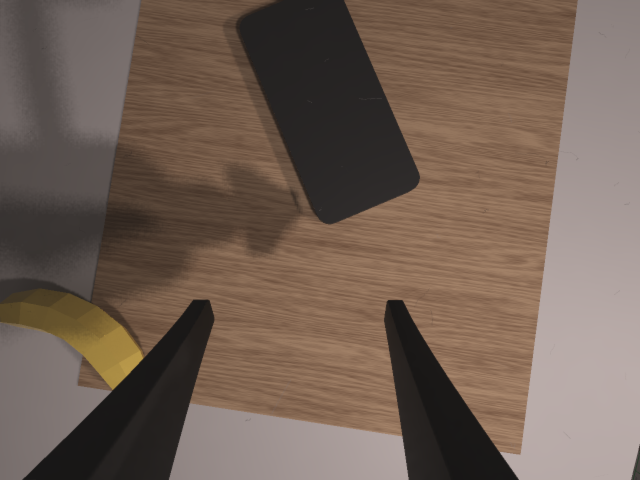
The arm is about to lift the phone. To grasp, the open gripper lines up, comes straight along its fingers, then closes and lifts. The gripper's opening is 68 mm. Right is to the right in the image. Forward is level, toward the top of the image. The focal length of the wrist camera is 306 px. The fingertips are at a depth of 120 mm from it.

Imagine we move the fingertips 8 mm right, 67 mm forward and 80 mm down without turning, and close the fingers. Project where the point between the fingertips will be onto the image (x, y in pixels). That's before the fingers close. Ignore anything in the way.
(320, 183)

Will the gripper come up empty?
Yes
